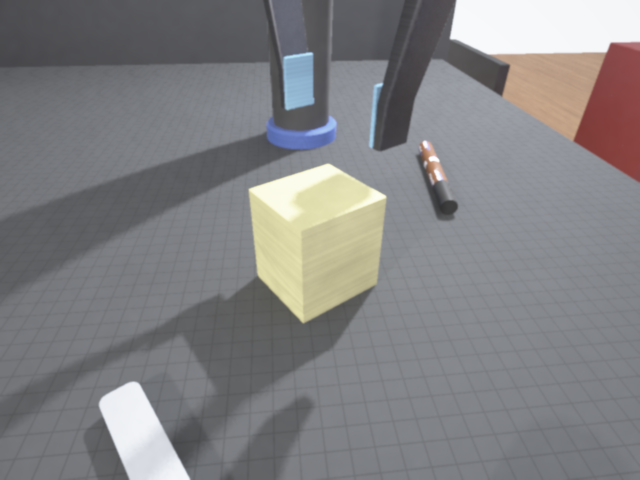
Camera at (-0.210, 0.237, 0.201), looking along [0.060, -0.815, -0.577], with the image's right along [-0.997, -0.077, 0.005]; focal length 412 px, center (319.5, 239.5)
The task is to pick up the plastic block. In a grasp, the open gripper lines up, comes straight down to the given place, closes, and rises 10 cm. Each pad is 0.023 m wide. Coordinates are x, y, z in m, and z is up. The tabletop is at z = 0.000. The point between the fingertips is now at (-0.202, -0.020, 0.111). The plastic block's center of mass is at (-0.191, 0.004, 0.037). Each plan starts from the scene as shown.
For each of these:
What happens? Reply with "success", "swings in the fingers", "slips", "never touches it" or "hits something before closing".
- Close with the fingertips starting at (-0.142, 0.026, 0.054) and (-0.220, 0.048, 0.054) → slips
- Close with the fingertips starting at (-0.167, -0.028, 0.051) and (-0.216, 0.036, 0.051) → success
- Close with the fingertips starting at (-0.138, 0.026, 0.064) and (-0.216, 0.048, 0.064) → slips
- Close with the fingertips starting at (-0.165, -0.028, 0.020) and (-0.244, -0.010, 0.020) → slips
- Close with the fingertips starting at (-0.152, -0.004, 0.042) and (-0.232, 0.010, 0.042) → hits something before closing
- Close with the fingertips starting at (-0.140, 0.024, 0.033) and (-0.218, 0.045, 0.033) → slips
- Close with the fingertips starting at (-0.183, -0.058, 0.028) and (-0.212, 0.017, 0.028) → hits something before closing
